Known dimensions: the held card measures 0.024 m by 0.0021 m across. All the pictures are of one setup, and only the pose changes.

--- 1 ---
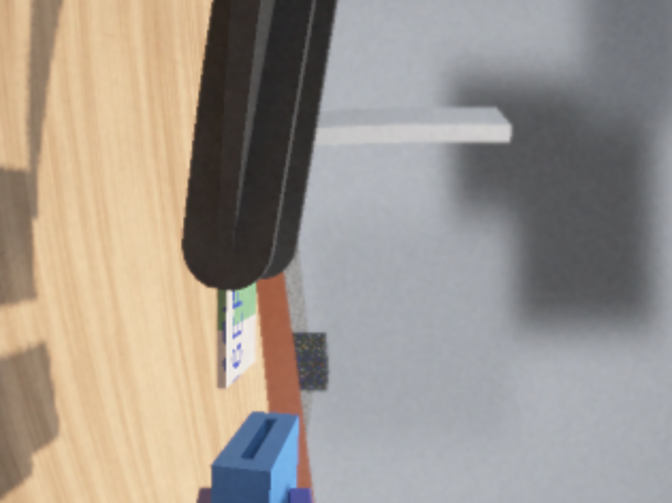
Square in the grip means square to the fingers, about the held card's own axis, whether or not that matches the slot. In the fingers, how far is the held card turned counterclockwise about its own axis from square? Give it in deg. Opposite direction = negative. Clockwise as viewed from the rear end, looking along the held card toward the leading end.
0
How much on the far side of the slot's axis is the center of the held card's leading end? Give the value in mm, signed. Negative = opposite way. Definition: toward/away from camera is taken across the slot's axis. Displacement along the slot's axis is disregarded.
+3.0
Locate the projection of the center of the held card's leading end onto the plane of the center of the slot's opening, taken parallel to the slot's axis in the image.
(237, 431)

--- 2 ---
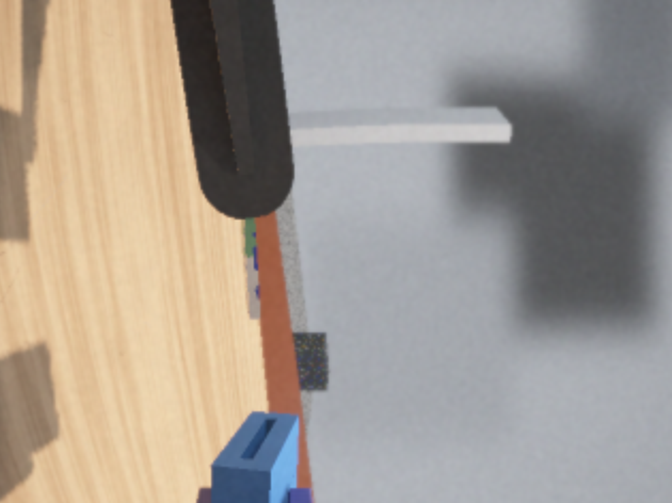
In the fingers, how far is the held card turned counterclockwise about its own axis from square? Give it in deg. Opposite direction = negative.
0
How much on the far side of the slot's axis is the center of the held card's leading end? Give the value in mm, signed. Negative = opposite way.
+1.3
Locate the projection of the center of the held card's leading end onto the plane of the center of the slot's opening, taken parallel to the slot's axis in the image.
(251, 434)

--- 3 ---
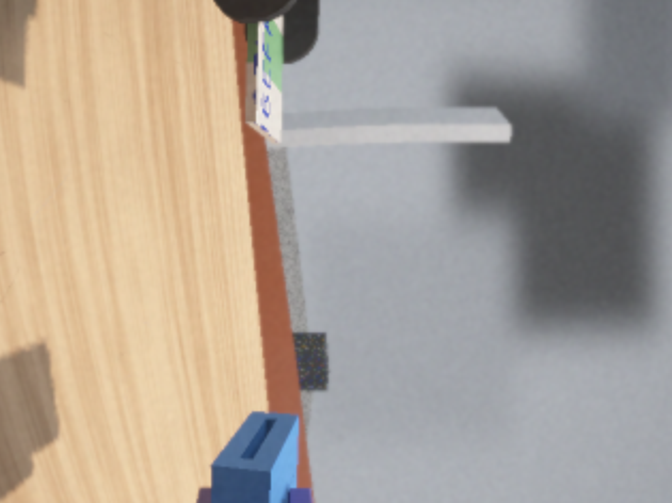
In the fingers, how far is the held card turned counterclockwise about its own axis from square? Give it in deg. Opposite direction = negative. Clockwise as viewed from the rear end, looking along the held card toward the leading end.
0
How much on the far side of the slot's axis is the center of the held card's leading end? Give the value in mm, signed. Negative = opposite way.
0.0
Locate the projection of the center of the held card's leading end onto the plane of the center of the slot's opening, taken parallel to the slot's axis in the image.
(260, 437)

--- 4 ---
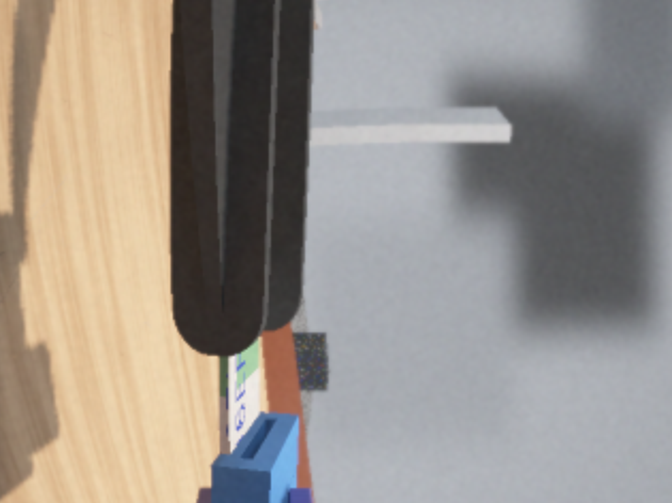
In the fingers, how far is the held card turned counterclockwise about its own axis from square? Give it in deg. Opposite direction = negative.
+5
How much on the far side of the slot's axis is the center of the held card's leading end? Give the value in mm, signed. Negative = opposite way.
-3.3
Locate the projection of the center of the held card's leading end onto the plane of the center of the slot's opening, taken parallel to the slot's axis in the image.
(240, 442)
